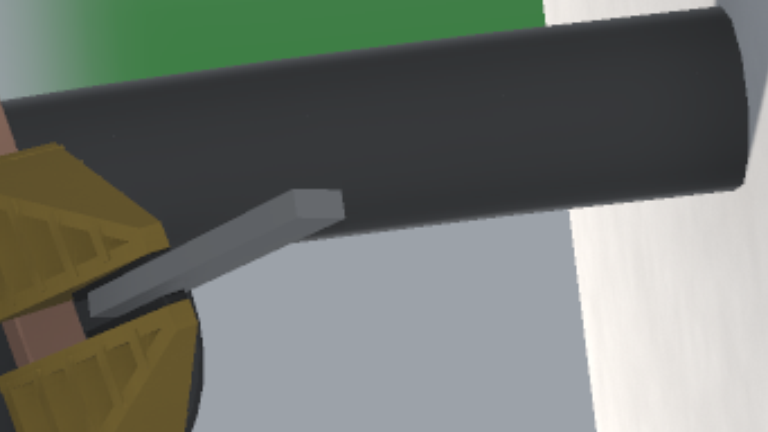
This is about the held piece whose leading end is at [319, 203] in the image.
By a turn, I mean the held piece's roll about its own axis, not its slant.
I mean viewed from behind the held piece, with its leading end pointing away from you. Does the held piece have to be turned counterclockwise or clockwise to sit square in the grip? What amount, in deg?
Clockwise, 15°
